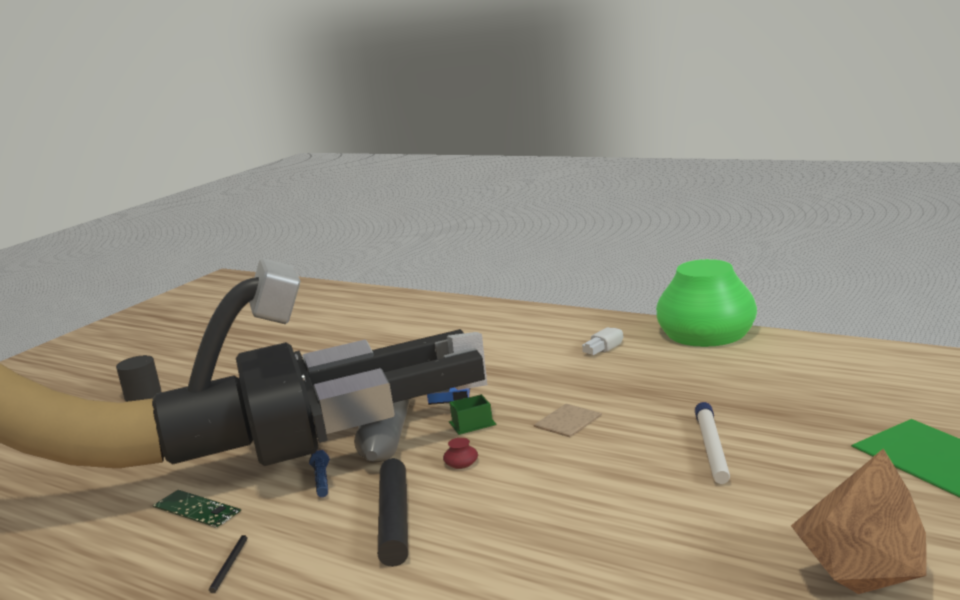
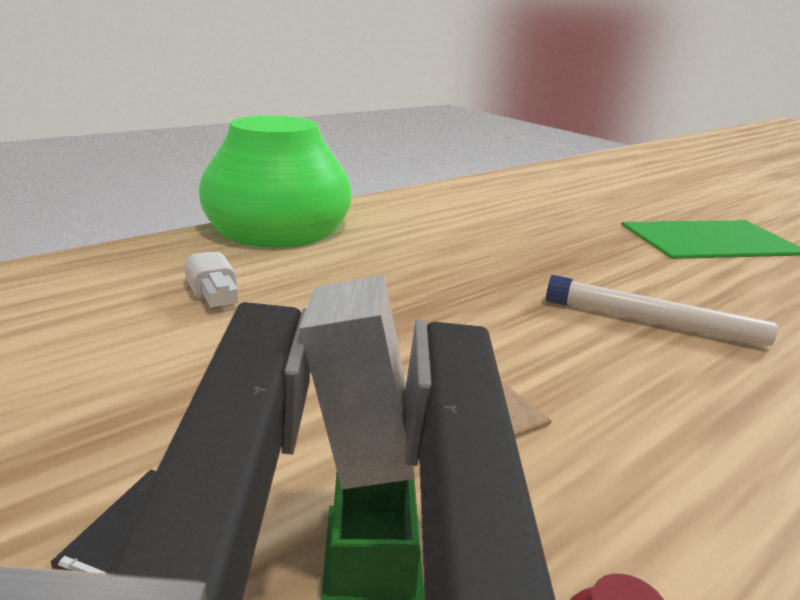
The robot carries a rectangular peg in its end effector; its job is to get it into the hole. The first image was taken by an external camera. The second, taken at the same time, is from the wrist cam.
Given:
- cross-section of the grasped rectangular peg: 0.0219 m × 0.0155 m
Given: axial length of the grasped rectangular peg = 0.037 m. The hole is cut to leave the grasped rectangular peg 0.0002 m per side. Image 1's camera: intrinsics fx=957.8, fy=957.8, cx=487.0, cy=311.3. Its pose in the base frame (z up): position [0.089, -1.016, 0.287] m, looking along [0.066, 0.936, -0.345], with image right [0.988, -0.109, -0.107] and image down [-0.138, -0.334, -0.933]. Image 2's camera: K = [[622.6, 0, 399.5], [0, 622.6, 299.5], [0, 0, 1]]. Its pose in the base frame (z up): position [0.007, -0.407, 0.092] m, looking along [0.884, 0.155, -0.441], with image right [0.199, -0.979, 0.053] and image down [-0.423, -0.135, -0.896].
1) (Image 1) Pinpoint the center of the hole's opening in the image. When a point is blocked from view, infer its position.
x=469, y=402
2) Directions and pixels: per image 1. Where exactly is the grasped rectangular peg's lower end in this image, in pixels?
x=469, y=385
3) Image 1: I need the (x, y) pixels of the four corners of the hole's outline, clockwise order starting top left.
x=451, y=402, x=480, y=394, x=487, y=403, x=458, y=410
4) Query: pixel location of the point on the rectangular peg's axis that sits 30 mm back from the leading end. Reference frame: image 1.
x=465, y=345
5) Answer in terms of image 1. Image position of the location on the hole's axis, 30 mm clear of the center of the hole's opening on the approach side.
x=465, y=364
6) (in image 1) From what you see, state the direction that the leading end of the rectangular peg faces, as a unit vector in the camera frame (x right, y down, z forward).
[0.10, 0.99, 0.11]
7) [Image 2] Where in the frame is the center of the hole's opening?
x=375, y=501
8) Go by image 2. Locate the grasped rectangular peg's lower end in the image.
x=380, y=452
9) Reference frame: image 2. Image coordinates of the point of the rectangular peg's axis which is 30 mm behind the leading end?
x=352, y=332
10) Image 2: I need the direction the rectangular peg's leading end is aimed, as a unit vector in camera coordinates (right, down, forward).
[0.18, 0.91, 0.37]
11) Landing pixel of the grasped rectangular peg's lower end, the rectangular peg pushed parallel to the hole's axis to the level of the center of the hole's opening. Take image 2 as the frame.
x=377, y=496
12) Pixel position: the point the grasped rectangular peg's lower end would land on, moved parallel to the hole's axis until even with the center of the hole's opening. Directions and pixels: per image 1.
x=471, y=402
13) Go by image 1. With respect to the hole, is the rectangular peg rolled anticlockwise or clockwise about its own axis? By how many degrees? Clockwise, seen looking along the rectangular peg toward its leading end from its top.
clockwise, 2 degrees
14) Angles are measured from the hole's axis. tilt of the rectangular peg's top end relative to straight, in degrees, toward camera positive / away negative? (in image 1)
-14°
